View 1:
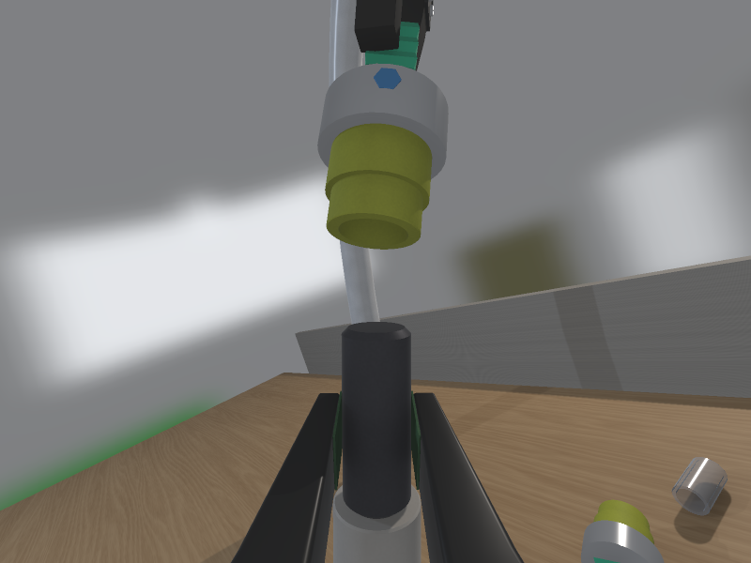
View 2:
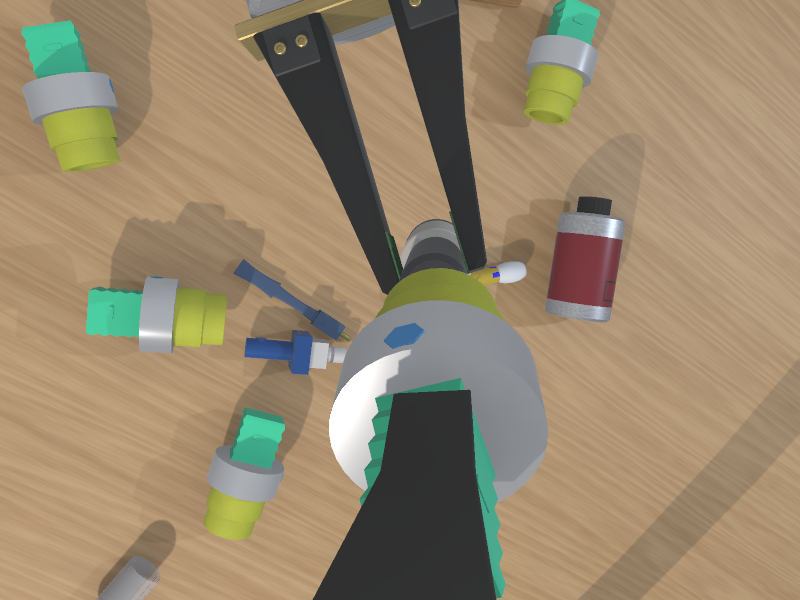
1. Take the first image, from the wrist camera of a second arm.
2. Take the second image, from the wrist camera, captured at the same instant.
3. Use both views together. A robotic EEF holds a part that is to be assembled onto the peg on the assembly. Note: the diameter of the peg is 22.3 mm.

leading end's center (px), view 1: [373, 233]
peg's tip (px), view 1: [376, 326]
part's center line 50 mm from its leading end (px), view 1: [386, 105]
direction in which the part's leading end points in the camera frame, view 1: [-0.10, 0.96, -0.26]
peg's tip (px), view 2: [434, 289]
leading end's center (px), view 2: [439, 319]
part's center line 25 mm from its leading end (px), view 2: [438, 376]
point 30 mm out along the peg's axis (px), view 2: [432, 309]
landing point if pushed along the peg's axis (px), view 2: [439, 298]
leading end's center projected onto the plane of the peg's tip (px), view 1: [373, 325]
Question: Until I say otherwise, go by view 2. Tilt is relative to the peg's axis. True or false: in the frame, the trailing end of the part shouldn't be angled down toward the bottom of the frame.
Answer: True
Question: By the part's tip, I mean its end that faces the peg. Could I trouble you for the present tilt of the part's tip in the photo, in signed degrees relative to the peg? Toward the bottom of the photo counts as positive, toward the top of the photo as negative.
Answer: -19°
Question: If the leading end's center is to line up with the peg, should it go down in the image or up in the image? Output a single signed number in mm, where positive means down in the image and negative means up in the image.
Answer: -2.7
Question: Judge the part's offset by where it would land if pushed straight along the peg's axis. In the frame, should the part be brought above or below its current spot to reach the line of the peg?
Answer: Above
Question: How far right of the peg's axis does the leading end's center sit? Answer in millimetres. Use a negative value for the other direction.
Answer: 1.7
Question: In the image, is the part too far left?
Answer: No
